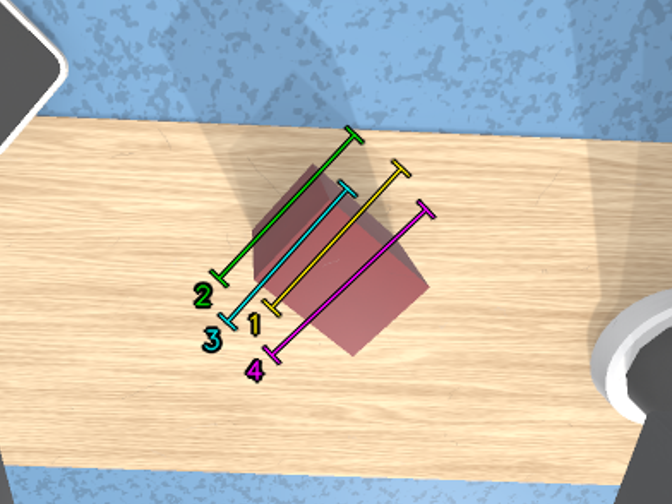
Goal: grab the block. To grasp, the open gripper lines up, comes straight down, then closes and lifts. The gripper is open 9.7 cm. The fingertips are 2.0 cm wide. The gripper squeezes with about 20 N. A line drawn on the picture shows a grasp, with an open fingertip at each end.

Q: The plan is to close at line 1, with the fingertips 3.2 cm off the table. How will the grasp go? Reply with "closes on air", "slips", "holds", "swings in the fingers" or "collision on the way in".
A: holds
